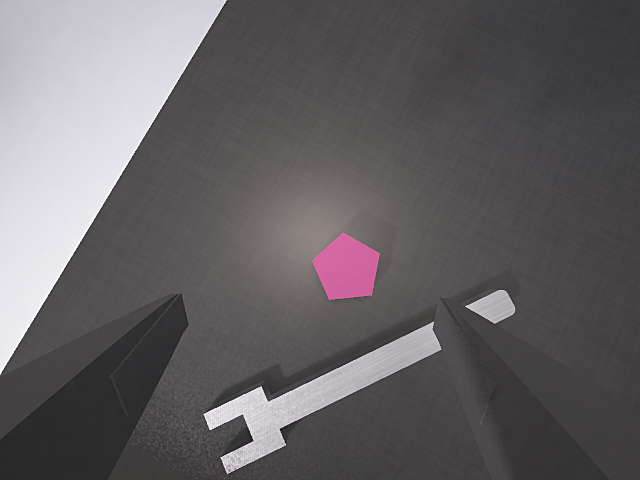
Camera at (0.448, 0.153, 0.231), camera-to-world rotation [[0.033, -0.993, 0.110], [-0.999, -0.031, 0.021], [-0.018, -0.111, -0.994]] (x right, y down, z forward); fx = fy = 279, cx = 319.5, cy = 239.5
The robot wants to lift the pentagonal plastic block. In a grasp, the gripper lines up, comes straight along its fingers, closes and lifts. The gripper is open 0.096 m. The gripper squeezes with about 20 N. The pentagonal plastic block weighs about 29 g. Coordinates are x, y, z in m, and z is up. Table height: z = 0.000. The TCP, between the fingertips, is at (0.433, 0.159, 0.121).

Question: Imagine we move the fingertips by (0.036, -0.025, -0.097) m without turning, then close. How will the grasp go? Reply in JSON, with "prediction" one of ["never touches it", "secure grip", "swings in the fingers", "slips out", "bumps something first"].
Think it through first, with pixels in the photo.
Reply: Open fingertips: (287, 244) and (417, 245)
Their height above the table: 0.024 m
Way in: clear.
Between the pads: nothing. They close 0.003 m short of it.
Answer: {"prediction": "never touches it"}
